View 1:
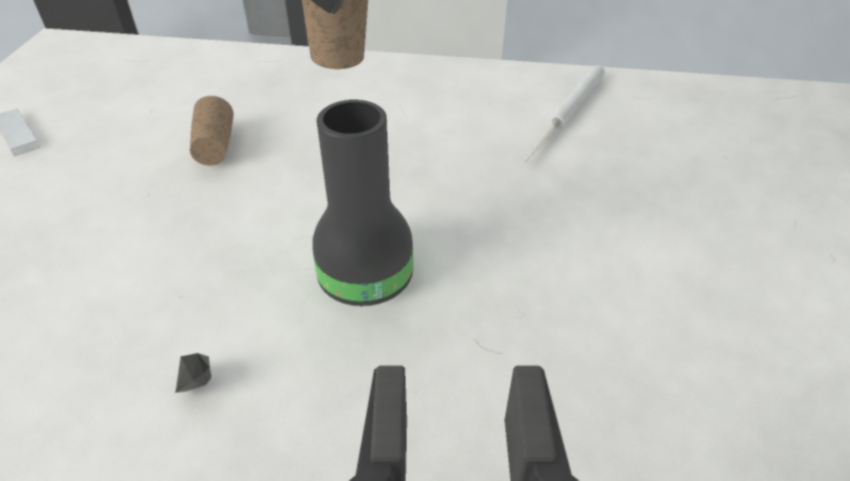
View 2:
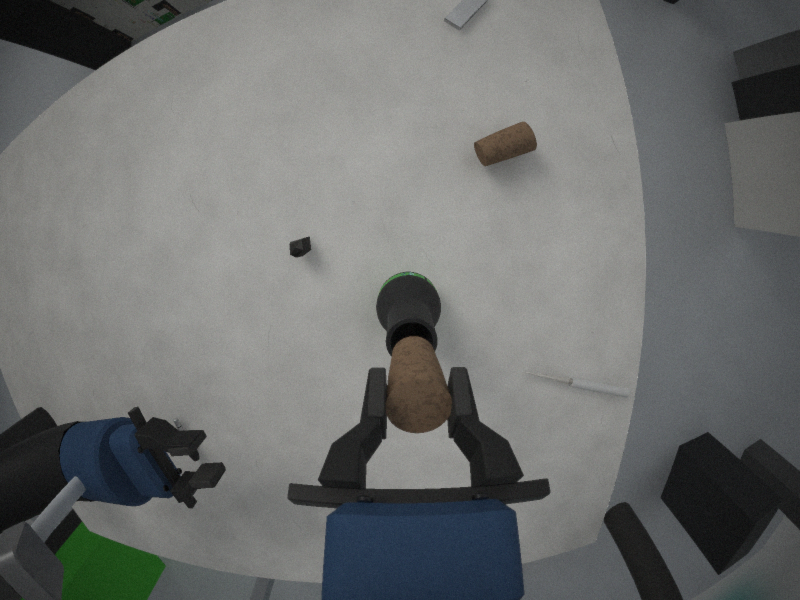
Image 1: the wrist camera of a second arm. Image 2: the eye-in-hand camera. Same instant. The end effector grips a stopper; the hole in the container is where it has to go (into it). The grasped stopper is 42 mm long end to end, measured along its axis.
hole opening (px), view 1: [351, 117]
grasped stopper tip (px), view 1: [337, 56]
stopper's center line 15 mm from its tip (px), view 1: [336, 17]
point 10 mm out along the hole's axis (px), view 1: [349, 95]
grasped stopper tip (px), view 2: [413, 355]
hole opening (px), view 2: [411, 342]
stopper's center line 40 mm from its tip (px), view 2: [418, 404]
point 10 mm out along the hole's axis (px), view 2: [412, 349]
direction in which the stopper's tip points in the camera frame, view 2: [-0.01, -0.30, 0.95]
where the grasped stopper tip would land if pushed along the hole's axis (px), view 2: [411, 336]
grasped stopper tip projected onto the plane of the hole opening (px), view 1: [343, 116]

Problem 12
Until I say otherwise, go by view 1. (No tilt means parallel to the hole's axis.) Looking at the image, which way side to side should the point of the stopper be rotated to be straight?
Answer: Right

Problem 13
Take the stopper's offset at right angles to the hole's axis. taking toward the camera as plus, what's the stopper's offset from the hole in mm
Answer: -1.3 mm

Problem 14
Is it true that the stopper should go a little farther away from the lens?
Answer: No

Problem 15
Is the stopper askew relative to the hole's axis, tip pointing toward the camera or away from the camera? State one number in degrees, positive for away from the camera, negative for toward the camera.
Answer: 1

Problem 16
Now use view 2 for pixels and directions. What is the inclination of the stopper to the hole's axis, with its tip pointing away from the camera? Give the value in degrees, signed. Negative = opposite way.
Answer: -3

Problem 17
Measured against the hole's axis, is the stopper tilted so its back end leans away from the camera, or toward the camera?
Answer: away
